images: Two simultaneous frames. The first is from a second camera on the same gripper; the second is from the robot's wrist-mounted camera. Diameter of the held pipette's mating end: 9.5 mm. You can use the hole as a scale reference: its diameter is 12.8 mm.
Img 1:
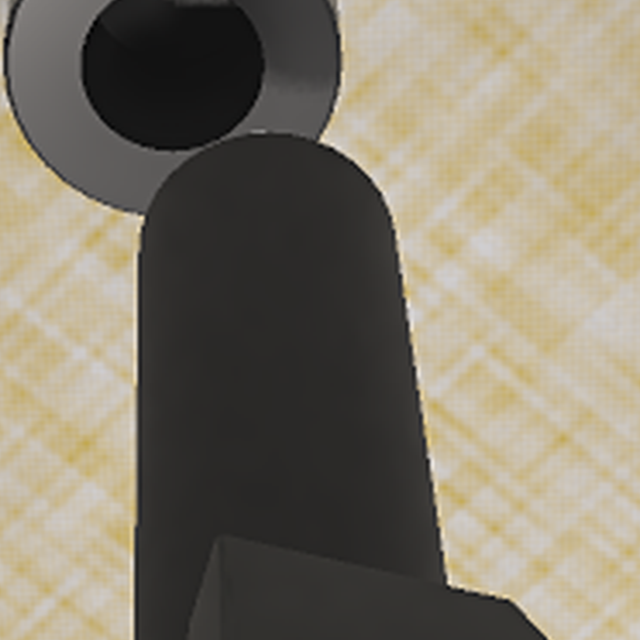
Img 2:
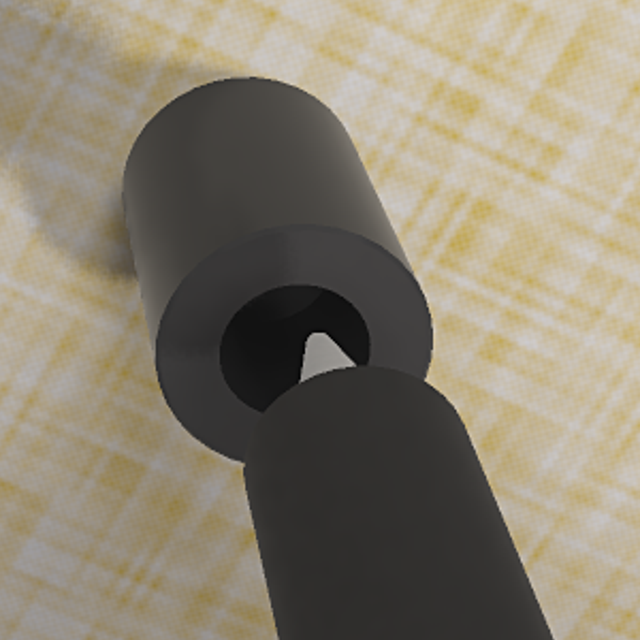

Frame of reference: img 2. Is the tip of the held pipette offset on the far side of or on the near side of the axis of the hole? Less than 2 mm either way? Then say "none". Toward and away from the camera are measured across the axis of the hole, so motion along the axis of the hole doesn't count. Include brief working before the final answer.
Img 2: leading end at x=318, y=342, hole at x=294, y=351
Img 1: leading end at x=260, y=142, hole at x=172, y=66
Let g be the gap along the axis, d the offset away from img 2's camera, and s the offset to the right in img 2
s ≈ 2.0 mm
In img 2 it looks -0.1 mm out along the axis: 0.52 g + 0.86 d - 0.01 s = -0.1
In img 1 it looks 6.0 mm across the axis (right is positive): -0.99 d + 0.1 s = 6.0
Solving: g = 9.5 mm, d = -5.9 mm
Answer: near side
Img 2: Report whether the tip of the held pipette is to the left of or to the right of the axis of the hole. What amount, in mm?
right, 2.0 mm
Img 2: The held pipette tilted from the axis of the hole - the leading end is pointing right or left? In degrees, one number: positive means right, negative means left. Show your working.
Leading end at x=318, y=342
30 mm back along its center line: x=389, y=568
If it were straight, that would be at x=398, y=570
The difference has a component of 8.2 px left
At about 15.41 px/mm, that's 8.2 / 15.41 = 0.5 mm
Its tail end leans asin(0.5 / 30) = 1° that way, so its leading end points right
Answer: 1
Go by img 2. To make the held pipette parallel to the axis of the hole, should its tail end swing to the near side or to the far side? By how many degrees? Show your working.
If it were straight, the held pipette would be seen about 31° from end-on
It's seen about 30° from end-on
Its tail end leans 31 - 30 = 1° to the near side, so its leading end points to the far side
Answer: far side, 1 degree
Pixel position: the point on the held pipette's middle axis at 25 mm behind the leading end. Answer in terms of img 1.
x=270, y=301
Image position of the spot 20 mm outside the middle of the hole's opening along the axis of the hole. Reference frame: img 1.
x=169, y=186
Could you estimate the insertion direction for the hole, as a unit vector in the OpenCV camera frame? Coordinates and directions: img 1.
[0.01, -0.52, 0.85]
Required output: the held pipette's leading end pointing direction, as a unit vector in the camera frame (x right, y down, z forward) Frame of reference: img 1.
[0.00, -0.50, 0.86]
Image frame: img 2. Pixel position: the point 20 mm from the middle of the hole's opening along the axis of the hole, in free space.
x=338, y=485
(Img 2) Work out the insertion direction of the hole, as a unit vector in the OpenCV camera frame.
[-0.02, -0.36, 0.93]
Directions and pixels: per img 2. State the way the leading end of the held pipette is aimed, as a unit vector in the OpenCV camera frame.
[0.00, -0.36, 0.93]
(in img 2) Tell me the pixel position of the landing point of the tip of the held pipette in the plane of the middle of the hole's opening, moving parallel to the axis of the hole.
x=298, y=286
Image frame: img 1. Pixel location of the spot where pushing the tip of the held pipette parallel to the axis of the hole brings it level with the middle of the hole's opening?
x=258, y=88
